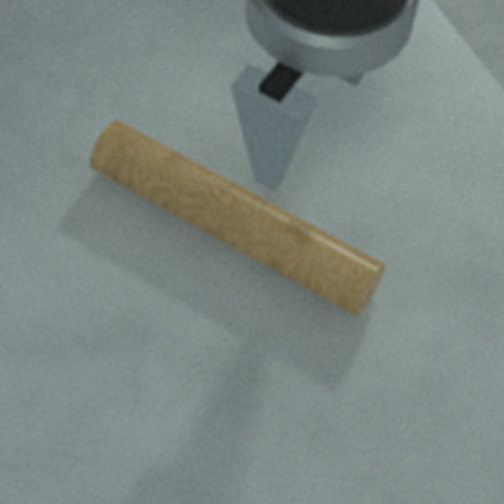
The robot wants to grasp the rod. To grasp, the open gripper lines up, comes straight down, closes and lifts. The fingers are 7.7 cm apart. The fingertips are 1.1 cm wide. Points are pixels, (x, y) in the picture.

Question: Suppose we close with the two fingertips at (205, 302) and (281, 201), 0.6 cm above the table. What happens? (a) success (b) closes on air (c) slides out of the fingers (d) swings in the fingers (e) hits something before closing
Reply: a
